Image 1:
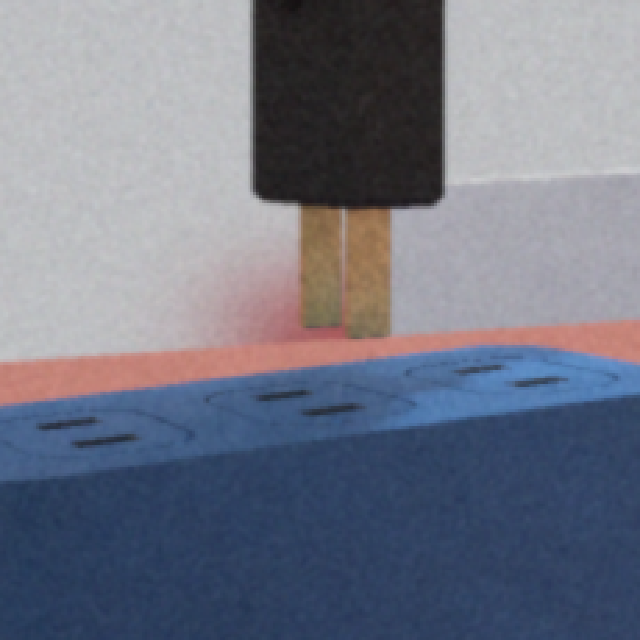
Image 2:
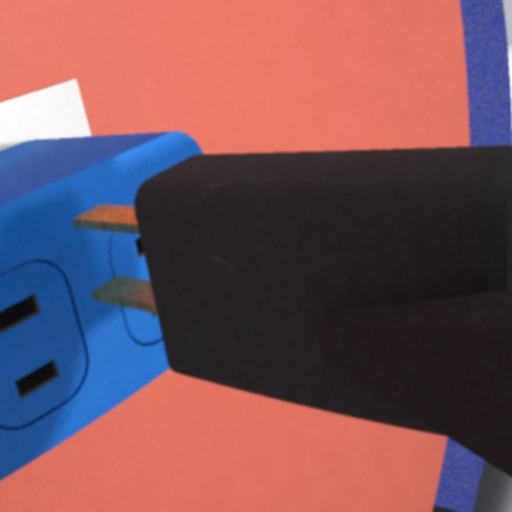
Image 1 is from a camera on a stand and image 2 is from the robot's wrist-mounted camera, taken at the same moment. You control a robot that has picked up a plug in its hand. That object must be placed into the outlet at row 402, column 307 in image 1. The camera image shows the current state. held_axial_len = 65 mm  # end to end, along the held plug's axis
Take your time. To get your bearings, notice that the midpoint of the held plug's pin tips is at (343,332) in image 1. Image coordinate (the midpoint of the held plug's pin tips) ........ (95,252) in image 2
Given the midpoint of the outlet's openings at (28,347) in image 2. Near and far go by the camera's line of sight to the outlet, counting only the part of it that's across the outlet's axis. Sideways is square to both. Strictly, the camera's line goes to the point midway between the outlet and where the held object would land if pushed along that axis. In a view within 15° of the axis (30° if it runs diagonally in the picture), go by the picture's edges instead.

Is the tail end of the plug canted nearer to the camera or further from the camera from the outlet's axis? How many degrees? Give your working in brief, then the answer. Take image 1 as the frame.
If it were straight, the plug would be seen about 82° from end-on
It's seen about 82° from end-on
Its tail end leans 82 - 82 = 0°
Answer: 0°
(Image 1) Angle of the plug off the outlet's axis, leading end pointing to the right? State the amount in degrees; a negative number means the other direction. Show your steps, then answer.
Leading end at (343,332)
30 mm back along its center line: (344,121)
If it were straight, that would be at (333,121)
The difference has a component of 11.0 px to the right
At about 7.24 px/mm, that's 11.0 / 7.24 = 1.5 mm
Its tail end leans asin(1.5 / 30) = 3° that way, so its leading end points to the left
Answer: -3
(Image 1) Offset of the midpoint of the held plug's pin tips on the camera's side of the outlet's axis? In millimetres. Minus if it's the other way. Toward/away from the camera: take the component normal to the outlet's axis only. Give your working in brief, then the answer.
Image 1: leading end at (343,332), outlet at (307,402)
Image 2: leading end at (95,252), outlet at (28,347)
Let g be the gap along the axis, d the offset away from image 1's camera, and s the offset to the right in image 1
s ≈ 5.3 mm
In image 1 it looks 9.7 mm out along the axis: 0.98 g + 0.19 d = 9.7
In image 2 it looks -18.3 mm across the axis (down is positive): -0.96 d - 0.29 s = -18.3
Solving: g = 6.5 mm, d = 17.5 mm
Answer: -17.5
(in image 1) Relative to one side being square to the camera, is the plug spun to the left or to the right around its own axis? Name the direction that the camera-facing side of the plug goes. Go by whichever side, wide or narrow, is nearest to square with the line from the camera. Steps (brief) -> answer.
Across its leading end, its midline runs from (324,333) to (363,331)
Square to the camera, that would run from (321,332) to (366,332)
So it's rolled about 31° to the right
Answer: Right
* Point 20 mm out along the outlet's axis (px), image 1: (299,252)
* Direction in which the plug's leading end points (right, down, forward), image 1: [0.01, 1.00, 0.06]
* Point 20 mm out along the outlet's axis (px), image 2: (106,379)
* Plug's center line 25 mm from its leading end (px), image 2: (221,269)
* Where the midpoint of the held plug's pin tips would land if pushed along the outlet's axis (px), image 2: (71,247)
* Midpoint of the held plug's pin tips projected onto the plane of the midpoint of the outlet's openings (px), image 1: (346,377)
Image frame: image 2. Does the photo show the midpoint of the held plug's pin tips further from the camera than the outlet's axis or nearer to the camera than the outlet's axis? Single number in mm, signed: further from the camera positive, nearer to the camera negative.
2.6
